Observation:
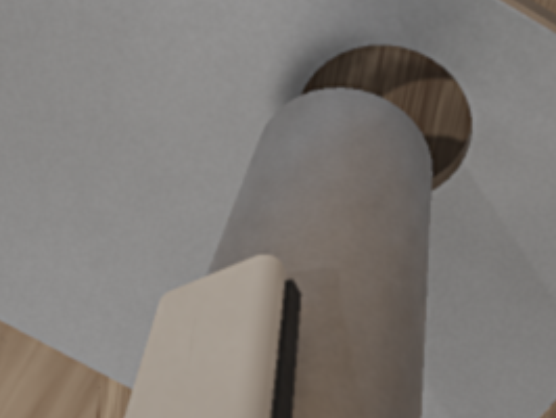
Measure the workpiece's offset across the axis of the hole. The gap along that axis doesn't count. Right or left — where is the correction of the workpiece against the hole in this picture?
Right
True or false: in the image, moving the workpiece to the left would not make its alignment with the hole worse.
False
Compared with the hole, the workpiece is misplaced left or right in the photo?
Left
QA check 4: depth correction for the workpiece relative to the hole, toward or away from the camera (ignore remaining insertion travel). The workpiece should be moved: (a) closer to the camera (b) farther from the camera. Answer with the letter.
a
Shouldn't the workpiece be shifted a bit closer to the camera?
Yes
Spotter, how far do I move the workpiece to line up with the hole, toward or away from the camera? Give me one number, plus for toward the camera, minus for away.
+4 mm
